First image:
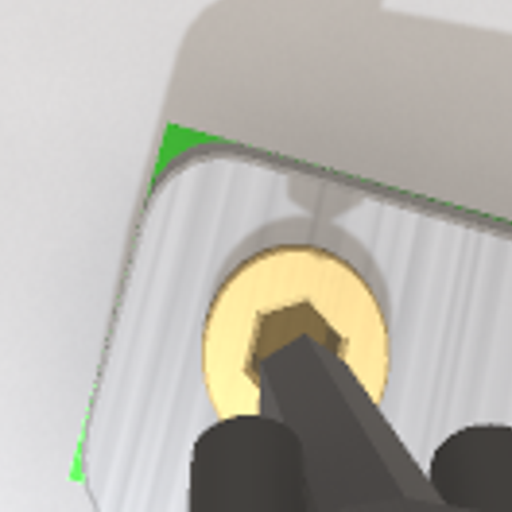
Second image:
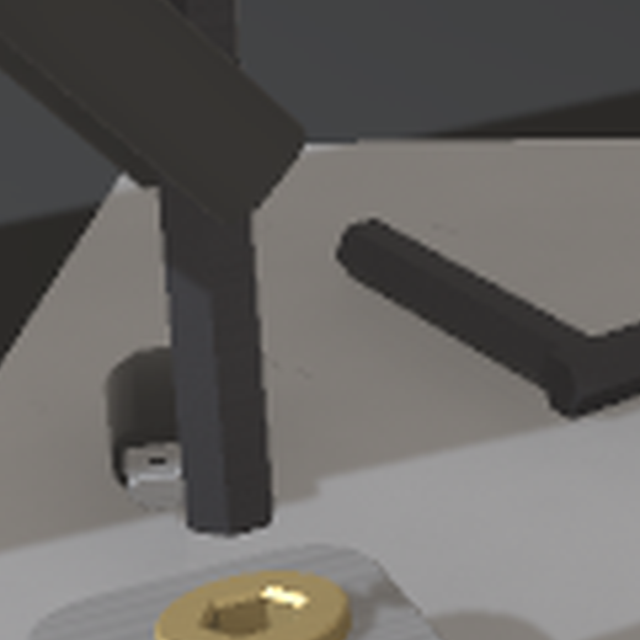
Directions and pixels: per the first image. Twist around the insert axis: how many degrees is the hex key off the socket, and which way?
13°, counterclockwise
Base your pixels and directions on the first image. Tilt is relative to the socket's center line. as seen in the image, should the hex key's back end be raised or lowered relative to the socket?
it should be lowered.
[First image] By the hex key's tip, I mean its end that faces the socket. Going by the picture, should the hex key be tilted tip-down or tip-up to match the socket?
tip-up
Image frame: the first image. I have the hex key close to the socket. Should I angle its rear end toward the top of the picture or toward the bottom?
Bottom
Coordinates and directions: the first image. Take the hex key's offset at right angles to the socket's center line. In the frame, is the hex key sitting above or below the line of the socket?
Below
